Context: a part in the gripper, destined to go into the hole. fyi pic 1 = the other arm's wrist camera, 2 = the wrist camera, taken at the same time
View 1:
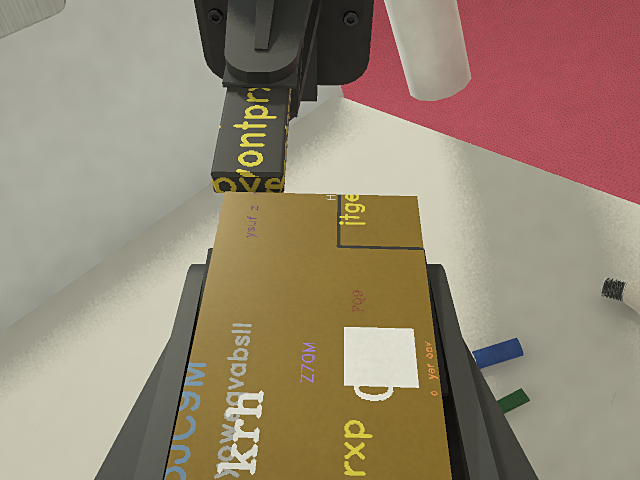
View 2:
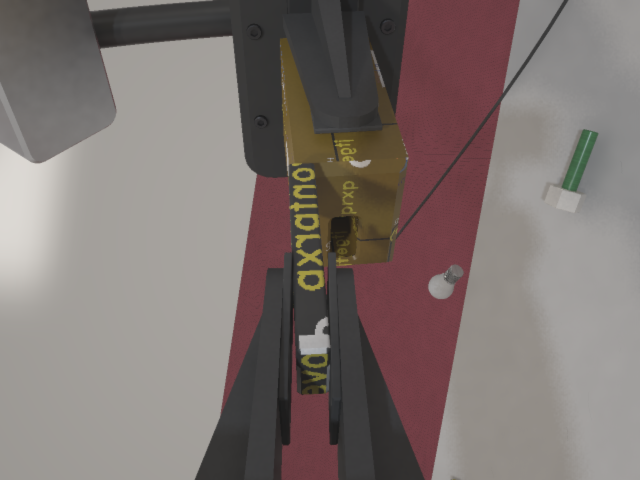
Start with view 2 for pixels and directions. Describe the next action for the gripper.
Tilt the part's rear end 2° to the right, pivoting on its tip. Move the part 8.4 mm to the right and 21.9 mm away from the viewer. Then push it straight in.
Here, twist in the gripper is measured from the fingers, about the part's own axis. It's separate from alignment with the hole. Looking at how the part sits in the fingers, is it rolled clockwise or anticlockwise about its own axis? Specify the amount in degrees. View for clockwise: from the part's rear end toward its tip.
0°
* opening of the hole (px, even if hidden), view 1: (348, 230)
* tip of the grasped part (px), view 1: (247, 185)
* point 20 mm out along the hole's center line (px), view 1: (348, 169)
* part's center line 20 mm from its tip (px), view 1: (255, 122)
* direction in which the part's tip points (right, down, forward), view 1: [-0.01, 0.76, -0.65]
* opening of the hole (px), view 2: (344, 239)
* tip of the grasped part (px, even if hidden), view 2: (301, 186)
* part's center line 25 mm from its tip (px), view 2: (306, 264)
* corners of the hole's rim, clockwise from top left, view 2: (331, 219), (359, 217), (356, 258), (329, 260)
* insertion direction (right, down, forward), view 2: [-0.10, -0.72, 0.68]
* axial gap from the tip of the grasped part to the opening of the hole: 1.0 mm
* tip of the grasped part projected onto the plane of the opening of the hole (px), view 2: (301, 183)
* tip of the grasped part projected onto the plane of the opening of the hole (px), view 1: (247, 188)
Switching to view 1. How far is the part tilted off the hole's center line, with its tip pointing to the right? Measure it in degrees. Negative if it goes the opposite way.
+1
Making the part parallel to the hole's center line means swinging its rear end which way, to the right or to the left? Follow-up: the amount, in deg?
1° right
